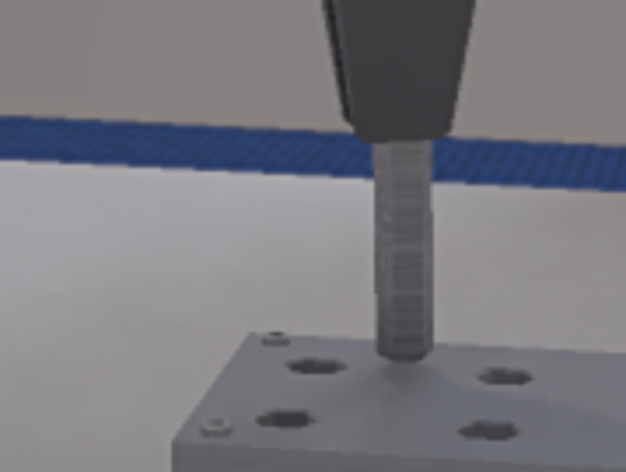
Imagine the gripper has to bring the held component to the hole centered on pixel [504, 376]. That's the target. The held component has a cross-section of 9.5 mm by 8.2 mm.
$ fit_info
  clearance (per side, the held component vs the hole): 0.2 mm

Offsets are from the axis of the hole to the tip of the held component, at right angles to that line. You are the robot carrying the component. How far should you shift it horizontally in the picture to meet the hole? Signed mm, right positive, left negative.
+16.0 mm

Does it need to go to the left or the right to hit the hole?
right

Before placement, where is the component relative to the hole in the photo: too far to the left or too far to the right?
It's too far to the left.

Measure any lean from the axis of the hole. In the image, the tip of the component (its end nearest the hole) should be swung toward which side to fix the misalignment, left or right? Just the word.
left

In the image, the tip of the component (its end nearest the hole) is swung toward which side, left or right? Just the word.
right

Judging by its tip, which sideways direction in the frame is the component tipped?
Right
